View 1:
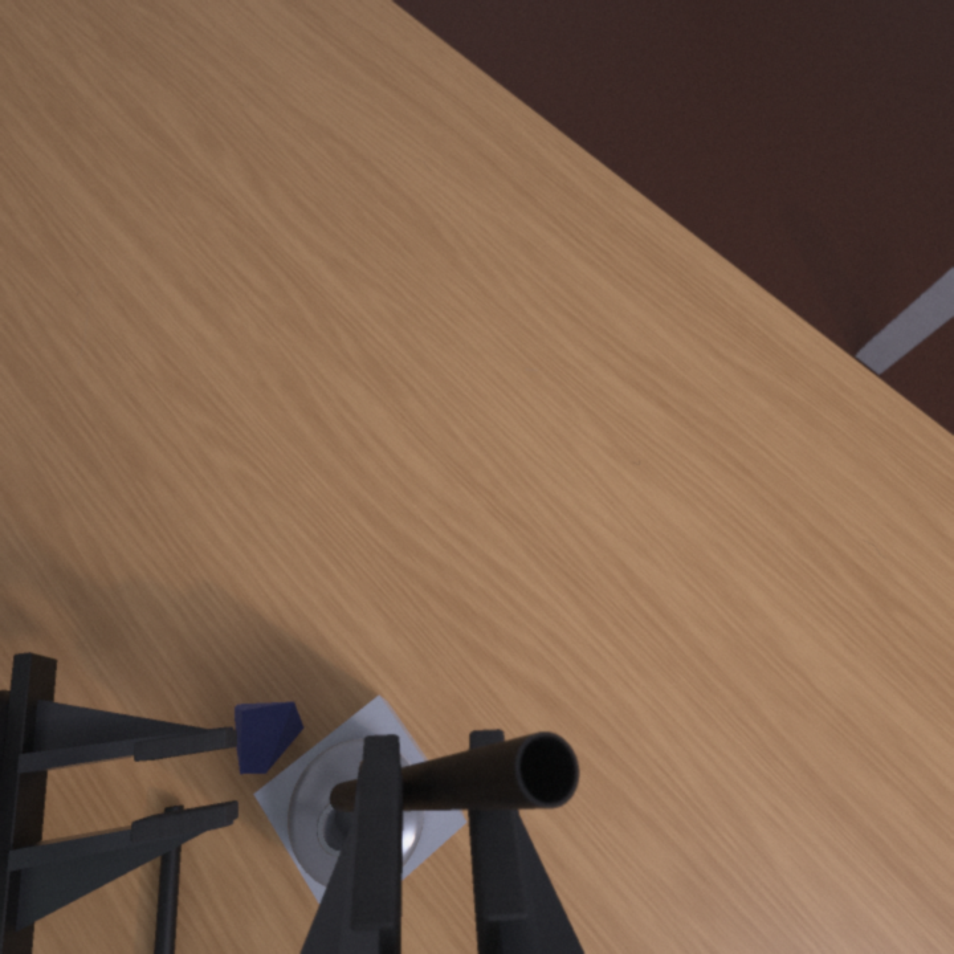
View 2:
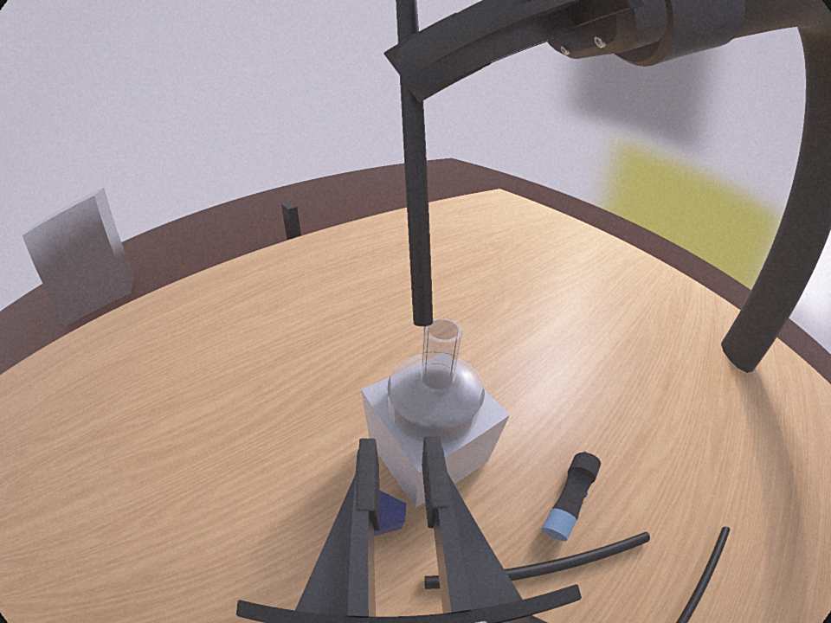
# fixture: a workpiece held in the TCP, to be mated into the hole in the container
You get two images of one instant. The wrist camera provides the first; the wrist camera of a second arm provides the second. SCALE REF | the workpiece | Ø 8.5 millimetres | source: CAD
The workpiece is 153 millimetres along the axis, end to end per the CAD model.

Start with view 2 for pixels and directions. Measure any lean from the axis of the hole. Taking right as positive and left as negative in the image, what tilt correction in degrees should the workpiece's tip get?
-6°
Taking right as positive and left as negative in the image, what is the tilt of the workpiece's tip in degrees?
6°
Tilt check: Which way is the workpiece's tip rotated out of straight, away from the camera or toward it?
The tip is rotated 16° toward the camera.
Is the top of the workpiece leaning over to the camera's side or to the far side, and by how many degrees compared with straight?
To the far side, 16 degrees.
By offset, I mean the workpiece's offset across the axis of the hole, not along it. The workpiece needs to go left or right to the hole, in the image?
Right
